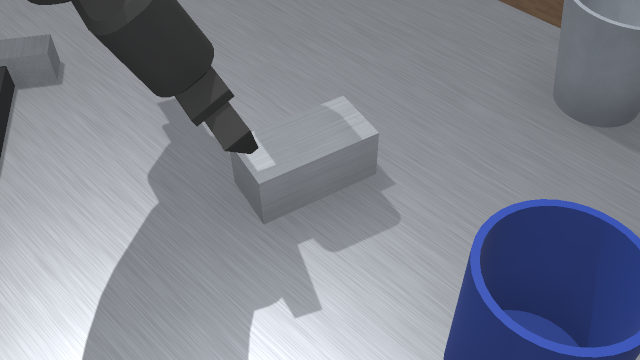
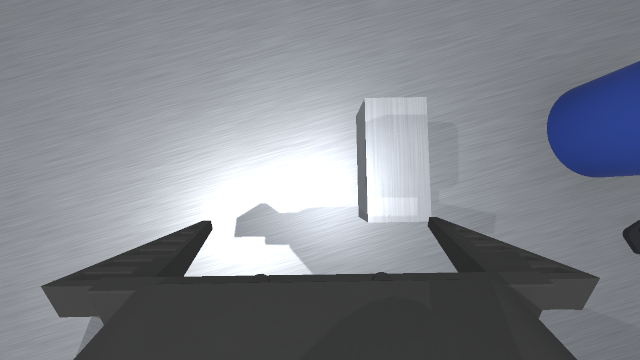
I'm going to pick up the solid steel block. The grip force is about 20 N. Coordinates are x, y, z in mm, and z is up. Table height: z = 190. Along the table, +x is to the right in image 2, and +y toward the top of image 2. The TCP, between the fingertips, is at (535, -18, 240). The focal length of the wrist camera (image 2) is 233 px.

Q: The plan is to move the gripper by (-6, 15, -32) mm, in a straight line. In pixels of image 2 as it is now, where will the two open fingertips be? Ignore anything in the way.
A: (225, 193) and (395, 191)

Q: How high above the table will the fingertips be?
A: 19 mm

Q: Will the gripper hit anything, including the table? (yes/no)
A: yes
